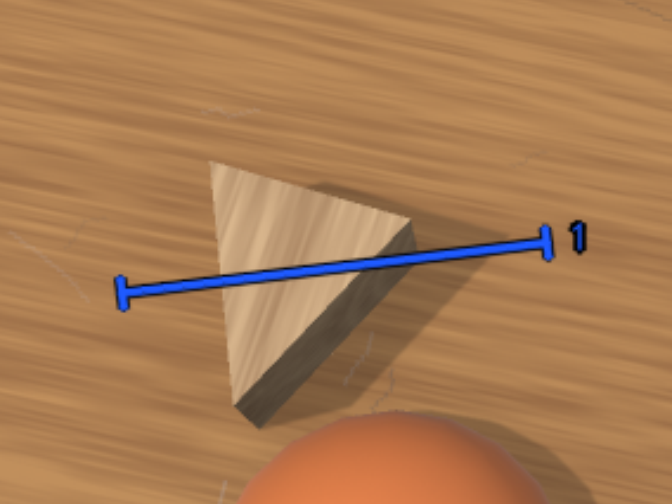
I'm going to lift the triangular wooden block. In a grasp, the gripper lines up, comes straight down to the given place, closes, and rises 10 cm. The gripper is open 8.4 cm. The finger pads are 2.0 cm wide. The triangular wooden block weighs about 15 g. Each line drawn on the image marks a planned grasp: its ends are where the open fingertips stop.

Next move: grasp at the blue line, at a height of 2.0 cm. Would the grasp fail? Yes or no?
No
